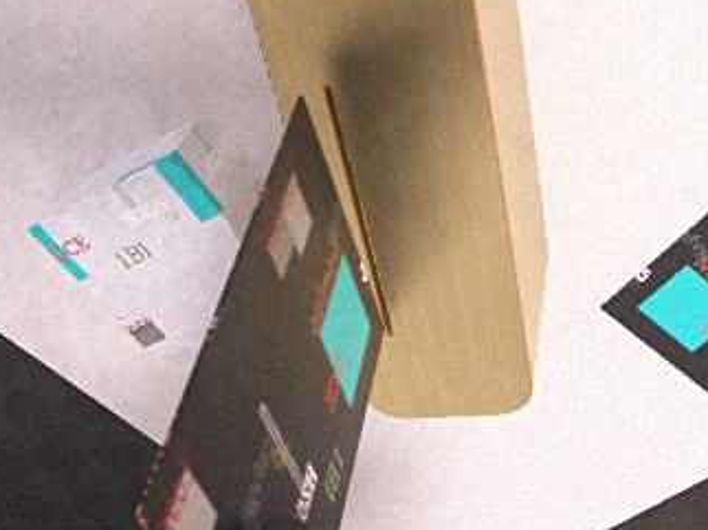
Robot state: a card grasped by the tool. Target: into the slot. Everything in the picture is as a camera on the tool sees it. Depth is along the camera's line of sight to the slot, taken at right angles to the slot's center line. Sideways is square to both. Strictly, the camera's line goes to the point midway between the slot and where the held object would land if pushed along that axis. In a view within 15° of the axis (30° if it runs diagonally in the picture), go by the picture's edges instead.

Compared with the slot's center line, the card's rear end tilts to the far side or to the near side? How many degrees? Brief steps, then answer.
Leading end at (346, 223)
50 mm back along its center line: (287, 427)
If it were straight, that would be at (275, 393)
The difference has a component of 30.0 px to the far side
At about 4.75 px/mm, that's 30.0 / 4.75 = 6.3 mm
Its rear end leans asin(6.3 / 50) = 7° that way, so its leading end points to the near side
Answer: 7 degrees to the far side

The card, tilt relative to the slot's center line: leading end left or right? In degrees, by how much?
4 degrees left

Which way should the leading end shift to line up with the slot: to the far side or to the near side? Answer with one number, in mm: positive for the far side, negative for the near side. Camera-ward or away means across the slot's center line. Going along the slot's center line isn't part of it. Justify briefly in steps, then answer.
Leading end at (346, 223), slot at (361, 223)
Gap along the axis ≈ 5.4 mm
Pushed straight in, it lands at (352, 209)
Its miss has a component of 9.7 px to the near side
Scale that way ≈ 4.39 px/mm
Offset = 9.7 / 4.39 = 2.2 mm
Answer: 2.2
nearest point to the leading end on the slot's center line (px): (355, 238)
